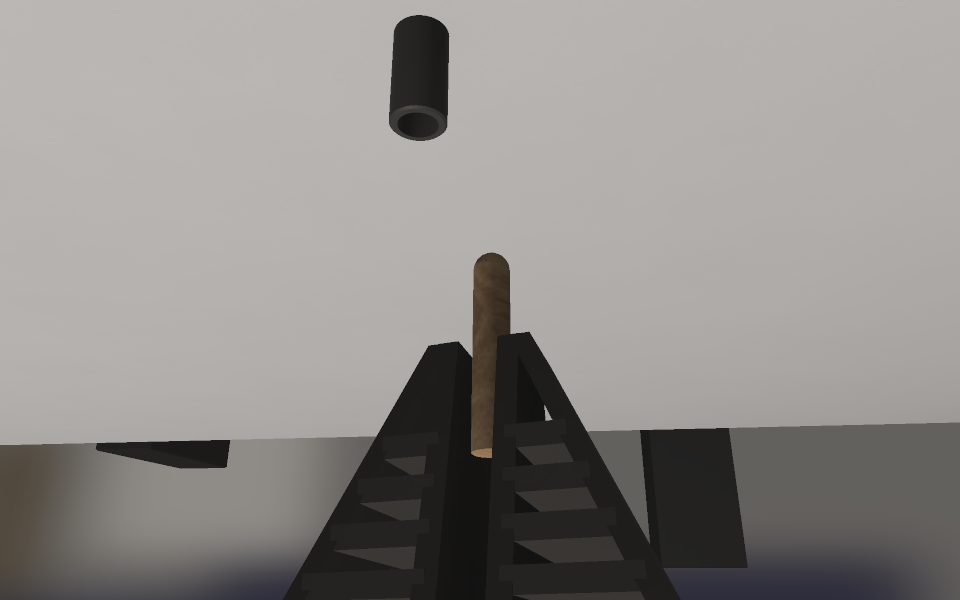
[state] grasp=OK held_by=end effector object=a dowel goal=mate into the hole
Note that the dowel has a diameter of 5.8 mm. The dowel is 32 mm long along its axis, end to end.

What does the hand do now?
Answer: Tilt the dowel's back end 5° away from the viewer, pivoting on its tip. Move the dowel 12.9 mm to the left and 4.4 mm away from the viewer. Then guide it straight in.

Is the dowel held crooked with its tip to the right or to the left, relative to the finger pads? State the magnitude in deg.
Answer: right, 1°
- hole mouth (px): x=418, y=125
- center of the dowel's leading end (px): x=491, y=255
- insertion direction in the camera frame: [0.00, -0.93, 0.36]
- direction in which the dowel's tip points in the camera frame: [0.01, -0.90, 0.44]
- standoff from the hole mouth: 27.6 mm
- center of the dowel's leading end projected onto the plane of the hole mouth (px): x=490, y=112
